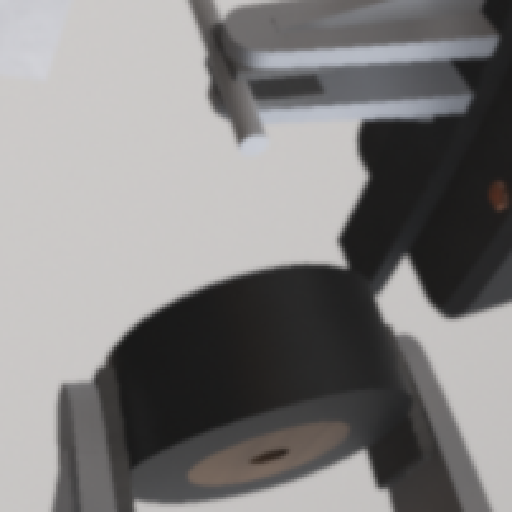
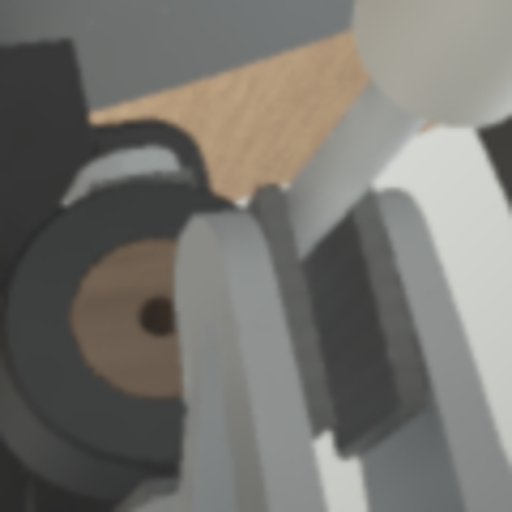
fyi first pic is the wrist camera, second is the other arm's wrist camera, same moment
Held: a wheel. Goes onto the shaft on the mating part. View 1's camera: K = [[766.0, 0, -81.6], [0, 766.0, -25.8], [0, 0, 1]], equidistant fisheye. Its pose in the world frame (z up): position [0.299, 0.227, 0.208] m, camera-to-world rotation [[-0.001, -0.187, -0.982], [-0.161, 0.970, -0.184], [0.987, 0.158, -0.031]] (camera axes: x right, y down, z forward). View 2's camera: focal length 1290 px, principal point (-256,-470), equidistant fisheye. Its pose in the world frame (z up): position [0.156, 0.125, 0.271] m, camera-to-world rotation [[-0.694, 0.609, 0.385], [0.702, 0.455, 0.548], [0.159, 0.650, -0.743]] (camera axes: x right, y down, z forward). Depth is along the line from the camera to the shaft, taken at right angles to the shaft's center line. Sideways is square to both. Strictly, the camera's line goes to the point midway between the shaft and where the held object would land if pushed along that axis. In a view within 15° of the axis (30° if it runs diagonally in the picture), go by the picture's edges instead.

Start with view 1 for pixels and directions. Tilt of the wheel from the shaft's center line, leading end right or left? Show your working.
Leading end at (239,337)
10 mm back along its center line: (259,412)
If it were straight, that would be at (255,412)
The difference has a component of 3.6 px right
At about 9.07 px/mm, that's 3.6 / 9.07 = 0.4 mm
Its back end leans asin(0.4 / 10) = 2° that way, so its leading end points left
Answer: left
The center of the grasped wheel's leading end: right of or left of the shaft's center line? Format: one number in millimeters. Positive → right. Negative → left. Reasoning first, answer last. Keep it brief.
Leading end at (239,337), shaft at (254,145)
Gap along the axis ≈ 27.7 mm
Pushed straight on, it lands at (198,164)
Its miss has a component of 58.5 px left
Scale that way ≈ 7.13 px/mm
Offset = 58.5 / 7.13 = 8.2 mm
Answer: -8.2
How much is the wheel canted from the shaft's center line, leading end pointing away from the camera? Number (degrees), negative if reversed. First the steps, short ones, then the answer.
Leading end at (239,337)
10 mm back along its center line: (259,412)
If it were straight, that would be at (255,412)
The difference has a component of 1.2 px away from the camera
At about 2.98 px/mm, that's 1.2 / 2.98 = 0.4 mm
Its back end leans asin(0.4 / 10) = 2° that way, so its leading end points toward the camera
Answer: -2
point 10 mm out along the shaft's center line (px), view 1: (272,201)
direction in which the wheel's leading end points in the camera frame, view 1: [0.01, -0.58, 0.82]
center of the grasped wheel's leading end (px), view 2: (160,316)
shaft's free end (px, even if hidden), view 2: (221,304)
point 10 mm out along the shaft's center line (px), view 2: (187,340)
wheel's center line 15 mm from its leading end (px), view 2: (129,362)
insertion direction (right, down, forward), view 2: [-0.02, -0.79, -0.62]
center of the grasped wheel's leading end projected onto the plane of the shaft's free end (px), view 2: (243,216)
